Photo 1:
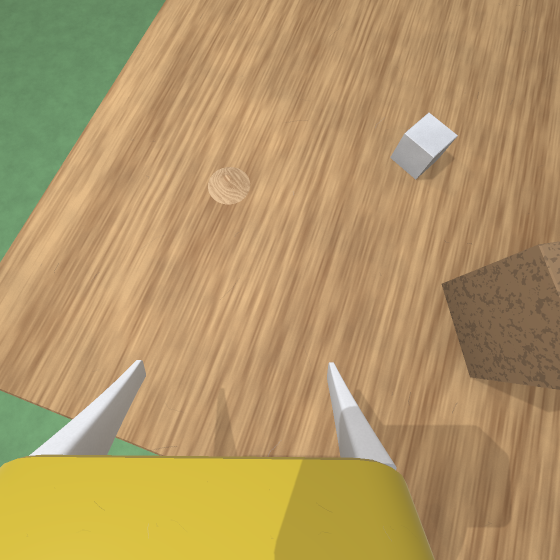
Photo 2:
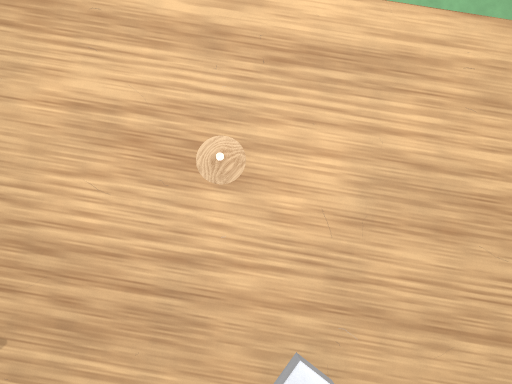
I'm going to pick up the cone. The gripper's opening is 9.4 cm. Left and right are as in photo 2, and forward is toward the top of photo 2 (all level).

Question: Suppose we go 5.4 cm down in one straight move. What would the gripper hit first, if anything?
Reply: Nothing
